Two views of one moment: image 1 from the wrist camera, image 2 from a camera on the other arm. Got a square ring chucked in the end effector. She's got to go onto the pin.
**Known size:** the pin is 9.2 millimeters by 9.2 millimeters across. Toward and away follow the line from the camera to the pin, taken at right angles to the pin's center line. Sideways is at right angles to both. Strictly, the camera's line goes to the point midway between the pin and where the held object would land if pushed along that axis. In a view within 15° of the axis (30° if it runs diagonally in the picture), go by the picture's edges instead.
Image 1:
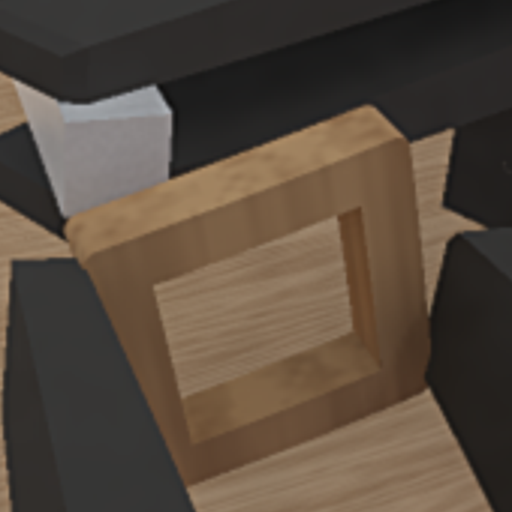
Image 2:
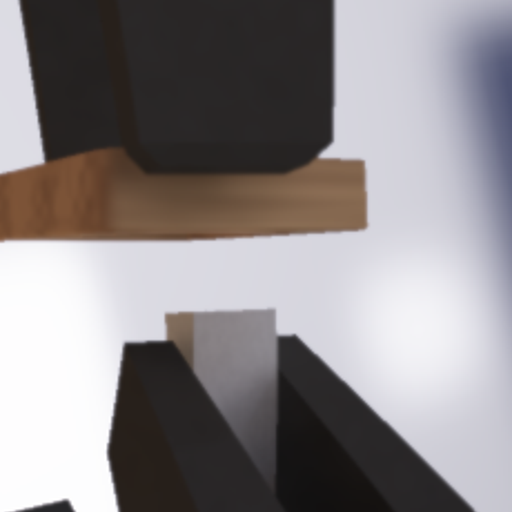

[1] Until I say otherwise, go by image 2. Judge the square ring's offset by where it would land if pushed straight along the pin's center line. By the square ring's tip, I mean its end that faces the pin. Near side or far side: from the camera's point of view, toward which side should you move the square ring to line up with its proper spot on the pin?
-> Far side
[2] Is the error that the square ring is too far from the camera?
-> No
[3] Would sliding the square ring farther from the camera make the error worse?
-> No
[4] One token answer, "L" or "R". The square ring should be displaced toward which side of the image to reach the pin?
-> R
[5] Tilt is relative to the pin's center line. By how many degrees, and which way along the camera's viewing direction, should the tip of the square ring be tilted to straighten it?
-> 3° toward the camera
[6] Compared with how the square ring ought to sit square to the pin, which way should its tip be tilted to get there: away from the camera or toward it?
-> Toward it
